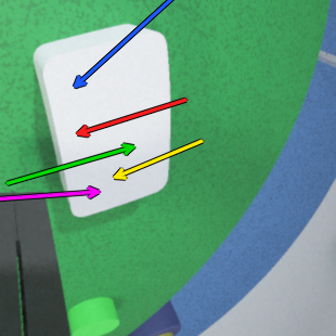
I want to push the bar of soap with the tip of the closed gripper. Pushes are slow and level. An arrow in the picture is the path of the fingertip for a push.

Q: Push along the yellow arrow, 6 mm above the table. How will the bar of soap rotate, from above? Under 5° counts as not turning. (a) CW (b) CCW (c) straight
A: a

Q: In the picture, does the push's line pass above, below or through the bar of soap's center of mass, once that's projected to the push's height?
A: Below it

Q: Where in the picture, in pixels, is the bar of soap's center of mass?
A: [109, 124]

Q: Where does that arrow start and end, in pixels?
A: From [201, 141] to [115, 177]
